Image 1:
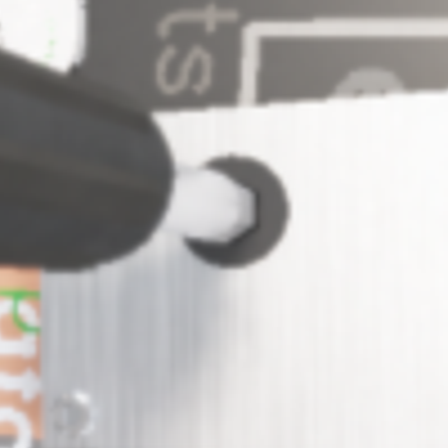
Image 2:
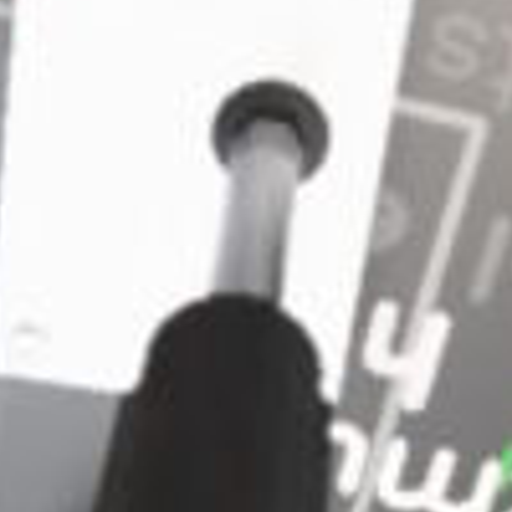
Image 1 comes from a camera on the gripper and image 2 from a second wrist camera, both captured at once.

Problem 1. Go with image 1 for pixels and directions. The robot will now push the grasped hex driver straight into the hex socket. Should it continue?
Yes. It's lined up and straight, so push it straight in.
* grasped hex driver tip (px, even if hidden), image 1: (226, 210)
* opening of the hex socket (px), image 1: (231, 211)
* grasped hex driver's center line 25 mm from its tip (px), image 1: (173, 197)
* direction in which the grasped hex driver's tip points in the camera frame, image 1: [0.44, 0.01, 0.90]
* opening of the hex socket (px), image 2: (270, 138)
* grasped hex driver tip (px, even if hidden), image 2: (268, 147)
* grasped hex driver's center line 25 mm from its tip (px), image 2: (254, 236)
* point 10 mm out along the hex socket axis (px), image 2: (265, 171)
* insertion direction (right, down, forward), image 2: [0.07, -0.45, 0.89]
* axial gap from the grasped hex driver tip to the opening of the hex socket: 2.7 mm
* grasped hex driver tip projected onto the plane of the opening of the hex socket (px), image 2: (269, 138)
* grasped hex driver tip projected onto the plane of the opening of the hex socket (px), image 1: (231, 211)

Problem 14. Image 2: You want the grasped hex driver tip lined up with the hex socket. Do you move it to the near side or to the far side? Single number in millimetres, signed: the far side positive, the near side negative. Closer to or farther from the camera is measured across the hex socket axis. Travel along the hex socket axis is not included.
-0.1
